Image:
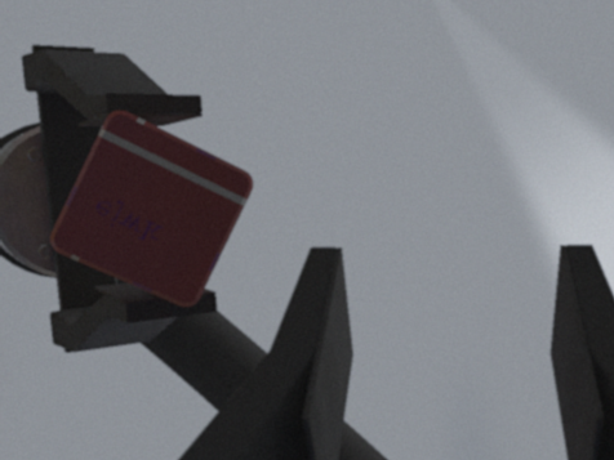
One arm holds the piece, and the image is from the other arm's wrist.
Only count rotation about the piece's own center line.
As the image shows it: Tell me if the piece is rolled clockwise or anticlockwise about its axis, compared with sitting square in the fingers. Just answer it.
Clockwise
